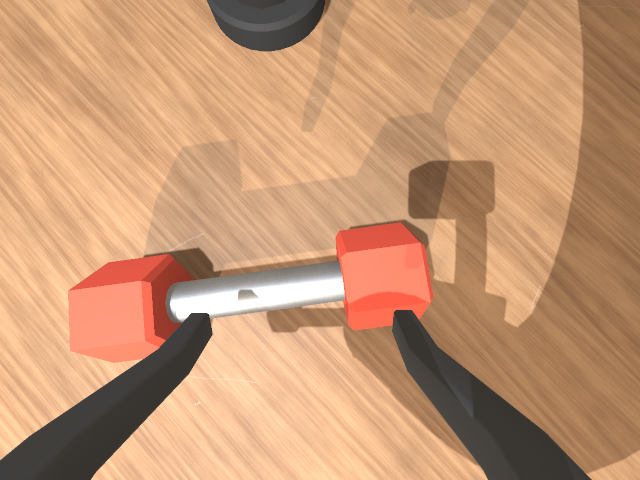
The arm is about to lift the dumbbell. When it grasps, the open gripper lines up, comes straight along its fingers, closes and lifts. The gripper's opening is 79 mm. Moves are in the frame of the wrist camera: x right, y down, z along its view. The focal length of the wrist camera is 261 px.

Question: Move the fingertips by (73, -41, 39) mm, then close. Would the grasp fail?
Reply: Yes.

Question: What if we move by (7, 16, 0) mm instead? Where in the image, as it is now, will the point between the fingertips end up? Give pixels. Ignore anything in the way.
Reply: (317, 360)

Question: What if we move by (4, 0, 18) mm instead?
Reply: (312, 312)

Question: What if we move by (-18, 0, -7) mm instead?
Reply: (256, 329)
